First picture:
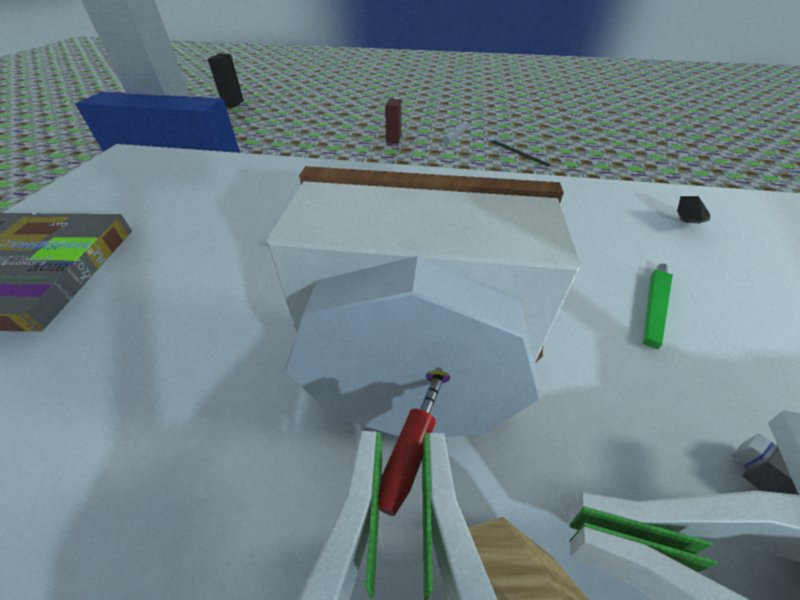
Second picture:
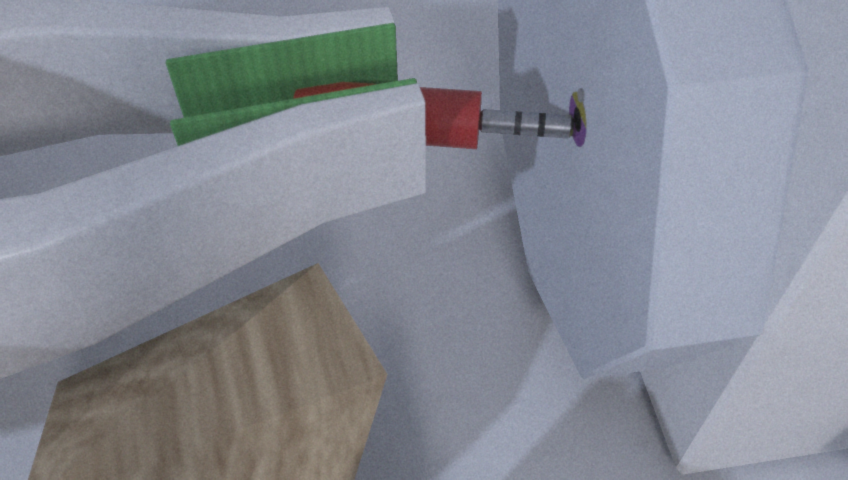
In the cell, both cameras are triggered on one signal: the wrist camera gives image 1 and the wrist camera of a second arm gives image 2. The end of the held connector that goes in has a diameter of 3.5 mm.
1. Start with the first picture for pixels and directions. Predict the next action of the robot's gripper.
Swing the held connector's back end 15.9 degrees right, pivoting on its leading end. Move the held connector 1.5 mm closer to the camera. Then slide it straight in.

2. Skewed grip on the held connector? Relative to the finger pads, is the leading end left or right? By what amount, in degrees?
21.5 degrees right

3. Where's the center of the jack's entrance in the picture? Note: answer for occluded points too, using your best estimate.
(437, 376)

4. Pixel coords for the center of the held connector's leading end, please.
(437, 380)

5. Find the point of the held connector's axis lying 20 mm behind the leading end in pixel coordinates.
(415, 434)

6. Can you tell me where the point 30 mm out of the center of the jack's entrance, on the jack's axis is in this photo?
(432, 470)

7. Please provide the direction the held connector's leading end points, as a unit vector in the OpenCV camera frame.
[0.39, -0.66, 0.64]

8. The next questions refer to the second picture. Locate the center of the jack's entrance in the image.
(577, 119)

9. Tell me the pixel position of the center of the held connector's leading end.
(573, 127)

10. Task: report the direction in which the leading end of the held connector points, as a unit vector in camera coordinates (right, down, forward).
[0.99, 0.09, -0.09]

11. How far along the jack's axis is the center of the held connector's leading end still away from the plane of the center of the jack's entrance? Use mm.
0.5 mm

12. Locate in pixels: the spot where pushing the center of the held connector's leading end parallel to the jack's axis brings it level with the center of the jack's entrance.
(576, 126)

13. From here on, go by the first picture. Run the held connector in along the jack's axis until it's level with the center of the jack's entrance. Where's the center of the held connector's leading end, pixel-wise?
(437, 379)

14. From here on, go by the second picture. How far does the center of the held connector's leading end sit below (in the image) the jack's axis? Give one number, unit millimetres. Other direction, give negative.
1.1
